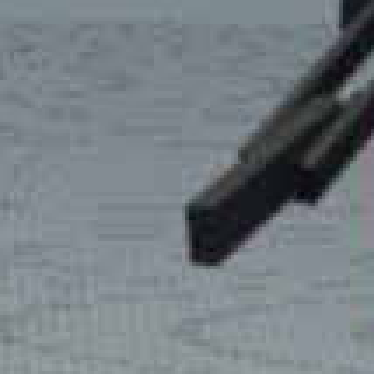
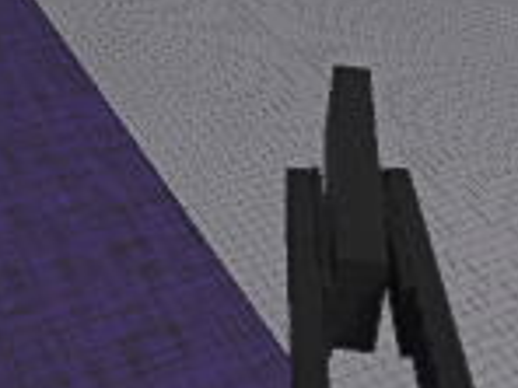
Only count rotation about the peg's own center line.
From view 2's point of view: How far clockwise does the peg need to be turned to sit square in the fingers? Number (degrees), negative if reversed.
-7
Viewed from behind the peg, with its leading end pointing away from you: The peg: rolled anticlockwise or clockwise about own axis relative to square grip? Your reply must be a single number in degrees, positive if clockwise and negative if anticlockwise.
7
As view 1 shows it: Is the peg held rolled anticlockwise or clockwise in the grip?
Anticlockwise
